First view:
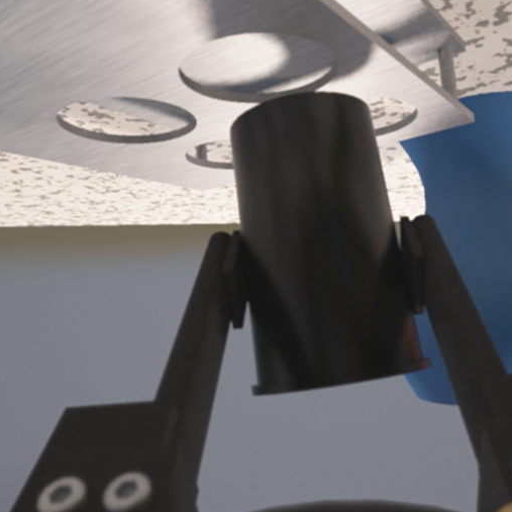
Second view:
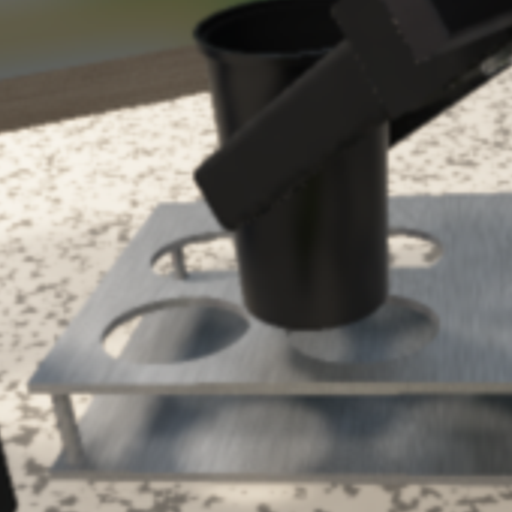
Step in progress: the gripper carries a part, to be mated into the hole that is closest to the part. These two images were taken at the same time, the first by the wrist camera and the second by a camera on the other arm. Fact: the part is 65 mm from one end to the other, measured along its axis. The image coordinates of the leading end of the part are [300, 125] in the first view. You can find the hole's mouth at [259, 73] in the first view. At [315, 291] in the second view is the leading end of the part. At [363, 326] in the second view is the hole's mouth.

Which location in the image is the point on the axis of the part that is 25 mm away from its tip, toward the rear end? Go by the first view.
[315, 218]
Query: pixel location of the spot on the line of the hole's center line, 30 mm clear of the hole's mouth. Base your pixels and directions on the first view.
[268, 191]
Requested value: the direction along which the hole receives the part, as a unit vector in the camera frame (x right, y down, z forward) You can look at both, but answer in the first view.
[-0.08, -0.99, 0.12]
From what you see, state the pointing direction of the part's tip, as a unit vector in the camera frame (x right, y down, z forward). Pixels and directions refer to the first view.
[-0.15, -0.97, 0.19]
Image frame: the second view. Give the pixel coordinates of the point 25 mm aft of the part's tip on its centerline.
[308, 197]
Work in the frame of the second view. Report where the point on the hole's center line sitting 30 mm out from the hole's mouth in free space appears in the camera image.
[356, 214]
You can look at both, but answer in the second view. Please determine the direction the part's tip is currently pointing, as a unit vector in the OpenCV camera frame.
[0.07, 0.79, 0.61]
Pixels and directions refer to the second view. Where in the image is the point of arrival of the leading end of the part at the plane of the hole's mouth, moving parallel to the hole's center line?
[319, 333]
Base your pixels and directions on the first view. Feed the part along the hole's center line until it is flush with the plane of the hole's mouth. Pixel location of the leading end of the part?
[296, 82]
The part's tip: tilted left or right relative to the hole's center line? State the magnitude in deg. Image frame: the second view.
0°
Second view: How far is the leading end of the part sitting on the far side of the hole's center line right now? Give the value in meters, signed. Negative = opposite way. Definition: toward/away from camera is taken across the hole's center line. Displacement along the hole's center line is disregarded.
-0.002
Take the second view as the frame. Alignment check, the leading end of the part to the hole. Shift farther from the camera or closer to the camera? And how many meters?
0.002 m farther
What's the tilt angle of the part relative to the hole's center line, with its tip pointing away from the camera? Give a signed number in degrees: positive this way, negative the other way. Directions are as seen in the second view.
6
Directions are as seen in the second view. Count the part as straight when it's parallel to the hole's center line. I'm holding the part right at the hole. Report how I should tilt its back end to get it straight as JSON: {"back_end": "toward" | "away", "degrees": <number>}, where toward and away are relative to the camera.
{"back_end": "away", "degrees": 6}
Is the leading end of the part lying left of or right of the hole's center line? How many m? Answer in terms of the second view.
0.011 m left
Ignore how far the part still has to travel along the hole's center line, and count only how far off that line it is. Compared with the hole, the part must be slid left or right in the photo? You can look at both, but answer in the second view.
Right
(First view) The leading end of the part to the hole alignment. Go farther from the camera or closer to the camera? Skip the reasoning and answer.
Closer
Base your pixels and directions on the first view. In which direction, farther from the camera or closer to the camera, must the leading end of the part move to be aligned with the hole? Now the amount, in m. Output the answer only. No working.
0.007 m closer
